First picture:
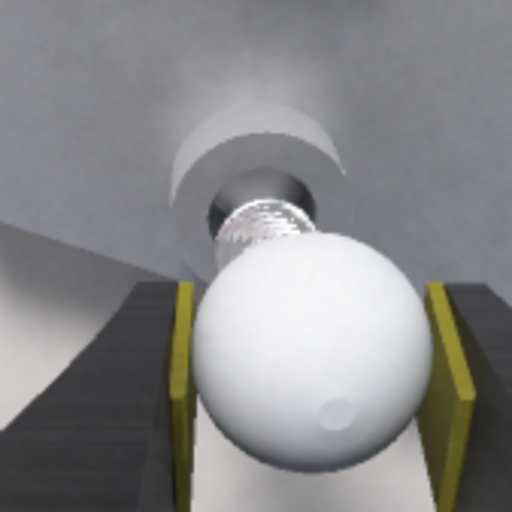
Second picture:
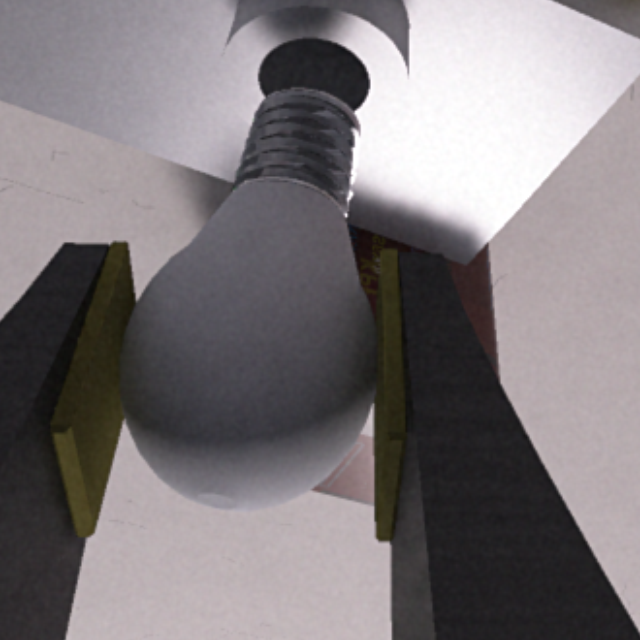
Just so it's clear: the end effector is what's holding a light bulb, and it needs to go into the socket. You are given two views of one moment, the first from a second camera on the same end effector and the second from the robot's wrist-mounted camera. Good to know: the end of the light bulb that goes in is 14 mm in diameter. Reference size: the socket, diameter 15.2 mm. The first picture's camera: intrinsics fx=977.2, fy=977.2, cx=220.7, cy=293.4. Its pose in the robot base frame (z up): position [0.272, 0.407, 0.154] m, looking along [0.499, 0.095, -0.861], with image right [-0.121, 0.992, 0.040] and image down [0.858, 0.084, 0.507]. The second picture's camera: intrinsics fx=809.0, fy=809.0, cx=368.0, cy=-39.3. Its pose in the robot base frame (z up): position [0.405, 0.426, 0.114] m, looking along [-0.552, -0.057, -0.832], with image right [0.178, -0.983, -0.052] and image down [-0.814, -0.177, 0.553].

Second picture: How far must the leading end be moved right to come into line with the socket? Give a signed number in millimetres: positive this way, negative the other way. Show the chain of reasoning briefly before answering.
Leading end at (309, 122), socket at (314, 81)
Gap along the axis ≈ 7.8 mm
Pushed straight in, it lands at (315, 81)
Its miss has a component of 1.3 px right
Scale that way ≈ 7.44 px/mm
Offset = 1.3 / 7.44 = 0.2 mm
Final answer: -0.2
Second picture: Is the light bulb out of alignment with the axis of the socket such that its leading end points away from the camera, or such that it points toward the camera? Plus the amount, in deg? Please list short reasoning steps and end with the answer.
Leading end at (309, 122)
30 mm back along its center line: (251, 360)
If it were straight, that would be at (273, 348)
The difference has a component of 18.2 px away from the camera
At about 5.74 px/mm, that's 18.2 / 5.74 = 3.2 mm
Its back end leans asin(3.2 / 30) = 6° that way, so its leading end points toward the camera
Final answer: Toward, 6°
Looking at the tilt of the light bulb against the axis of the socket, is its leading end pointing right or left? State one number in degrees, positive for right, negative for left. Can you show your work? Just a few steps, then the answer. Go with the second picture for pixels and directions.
Leading end at (309, 122)
30 mm back along its center line: (251, 360)
If it were straight, that would be at (273, 348)
The difference has a component of 20.5 px left
At about 10.35 px/mm, that's 20.5 / 10.35 = 2.0 mm
Its back end leans asin(2.0 / 30) = 4° that way, so its leading end points right
Final answer: +4
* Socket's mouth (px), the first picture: (262, 219)
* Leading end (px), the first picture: (265, 246)
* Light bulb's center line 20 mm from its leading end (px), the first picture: (293, 311)
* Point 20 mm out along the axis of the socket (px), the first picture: (275, 291)
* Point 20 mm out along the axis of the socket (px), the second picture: (295, 200)
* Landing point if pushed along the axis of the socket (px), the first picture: (261, 220)
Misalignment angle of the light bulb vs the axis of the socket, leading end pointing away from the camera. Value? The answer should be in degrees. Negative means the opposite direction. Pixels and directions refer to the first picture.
+5
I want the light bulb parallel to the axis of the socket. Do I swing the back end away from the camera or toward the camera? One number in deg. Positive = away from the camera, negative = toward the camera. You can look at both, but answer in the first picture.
+5
